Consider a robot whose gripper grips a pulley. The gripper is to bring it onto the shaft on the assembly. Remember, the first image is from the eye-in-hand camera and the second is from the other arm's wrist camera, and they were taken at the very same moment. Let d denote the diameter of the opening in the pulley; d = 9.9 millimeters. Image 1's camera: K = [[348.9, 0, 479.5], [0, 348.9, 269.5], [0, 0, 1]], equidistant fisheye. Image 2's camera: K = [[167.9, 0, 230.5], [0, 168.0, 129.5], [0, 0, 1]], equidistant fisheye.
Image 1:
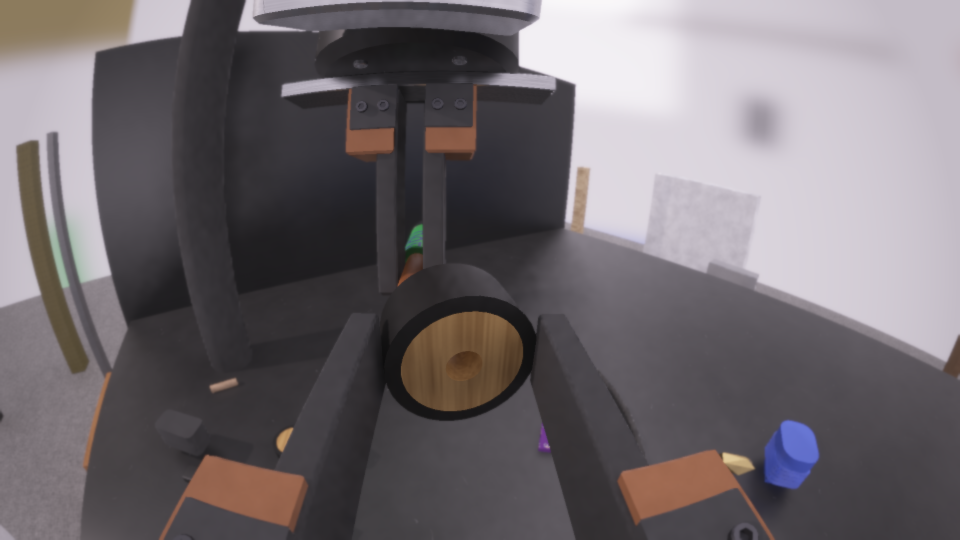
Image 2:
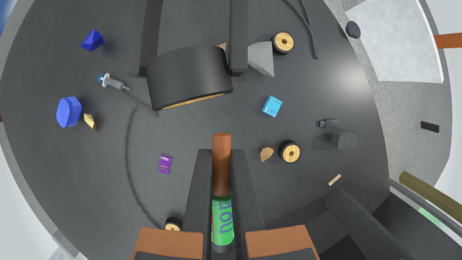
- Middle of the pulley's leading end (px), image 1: (446, 324)
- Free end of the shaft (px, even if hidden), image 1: (407, 298)
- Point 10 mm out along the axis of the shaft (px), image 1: (403, 312)
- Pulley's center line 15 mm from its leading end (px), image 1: (458, 353)
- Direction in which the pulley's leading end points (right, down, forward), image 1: [-0.29, -0.39, 0.87]
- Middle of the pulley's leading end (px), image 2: (193, 101)
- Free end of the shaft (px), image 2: (221, 134)
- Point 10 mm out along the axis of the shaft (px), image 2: (221, 114)
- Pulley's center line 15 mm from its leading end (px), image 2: (187, 72)
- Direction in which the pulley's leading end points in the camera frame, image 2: [0.21, 0.96, 0.18]
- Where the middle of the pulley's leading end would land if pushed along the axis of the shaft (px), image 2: (193, 133)
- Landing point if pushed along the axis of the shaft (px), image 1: (447, 299)

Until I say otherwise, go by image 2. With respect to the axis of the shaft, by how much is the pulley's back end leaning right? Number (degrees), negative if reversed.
-13

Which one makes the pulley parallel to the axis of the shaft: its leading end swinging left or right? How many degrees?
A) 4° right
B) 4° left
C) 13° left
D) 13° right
C

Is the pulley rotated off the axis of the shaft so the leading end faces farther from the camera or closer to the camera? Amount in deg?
2° closer

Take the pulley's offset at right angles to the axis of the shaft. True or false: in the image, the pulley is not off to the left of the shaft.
False

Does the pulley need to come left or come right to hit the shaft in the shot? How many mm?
Right, 14 mm

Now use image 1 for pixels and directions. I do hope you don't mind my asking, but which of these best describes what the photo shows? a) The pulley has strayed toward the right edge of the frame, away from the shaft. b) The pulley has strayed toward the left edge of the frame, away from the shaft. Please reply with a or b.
a

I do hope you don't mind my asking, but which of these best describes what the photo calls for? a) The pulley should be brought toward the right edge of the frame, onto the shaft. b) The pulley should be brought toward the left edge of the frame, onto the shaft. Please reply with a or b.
b
